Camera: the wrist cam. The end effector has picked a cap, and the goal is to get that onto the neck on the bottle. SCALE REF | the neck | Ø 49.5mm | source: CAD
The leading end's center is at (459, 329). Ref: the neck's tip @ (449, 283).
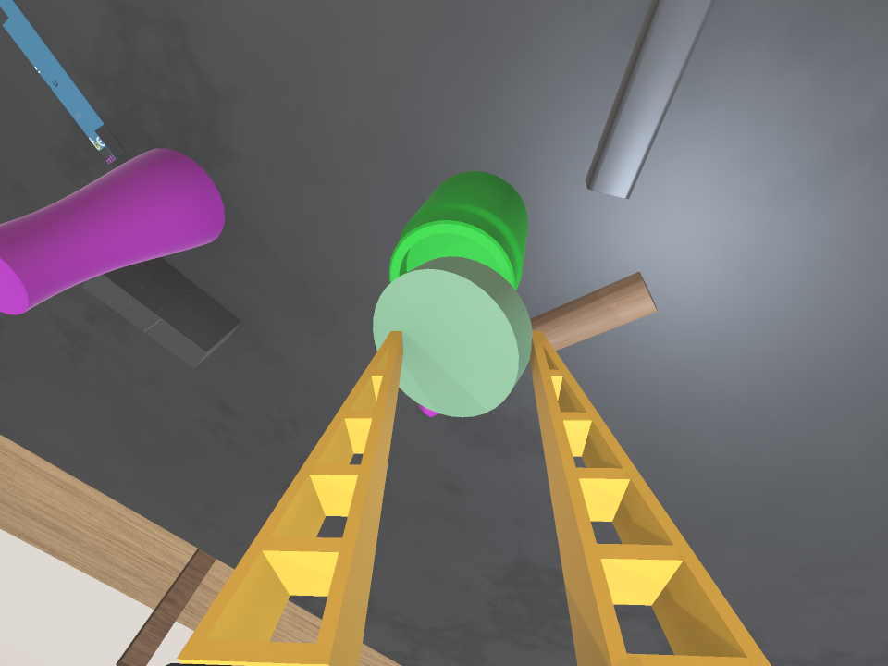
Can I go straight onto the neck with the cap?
Not yet. Swing the cap's tail end 16° right and 2° to the far side, pivoting on its leading end. Move the cap 9.7 mm left and 9.5 mm to the near side. Then slide it straight on.
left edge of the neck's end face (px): (392, 262)
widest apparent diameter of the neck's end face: 123 px
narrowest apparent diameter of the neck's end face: 108 px
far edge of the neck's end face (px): (433, 330)
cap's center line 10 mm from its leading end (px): (448, 340)
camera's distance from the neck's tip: 16.5 cm
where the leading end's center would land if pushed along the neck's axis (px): (465, 312)
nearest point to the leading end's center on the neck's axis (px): (442, 300)
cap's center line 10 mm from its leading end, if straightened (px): (455, 344)
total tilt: 16°
